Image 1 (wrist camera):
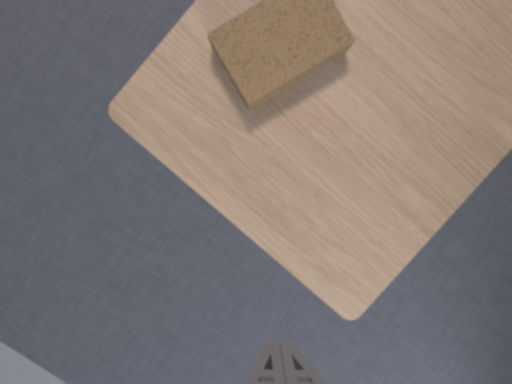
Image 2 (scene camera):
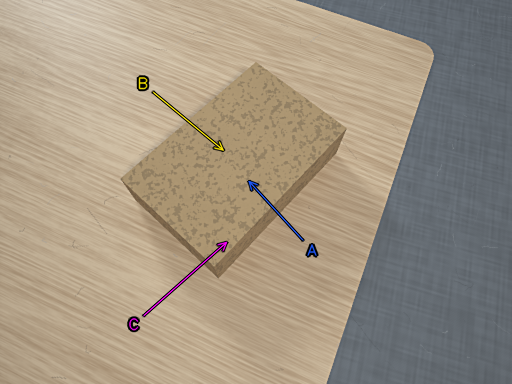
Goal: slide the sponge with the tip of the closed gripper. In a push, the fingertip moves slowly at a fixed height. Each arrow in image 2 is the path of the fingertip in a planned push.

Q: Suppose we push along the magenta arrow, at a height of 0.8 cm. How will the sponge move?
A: It slides, and turns counterclockwise by about 15° (seen from above).

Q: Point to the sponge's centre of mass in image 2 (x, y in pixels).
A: (238, 165)
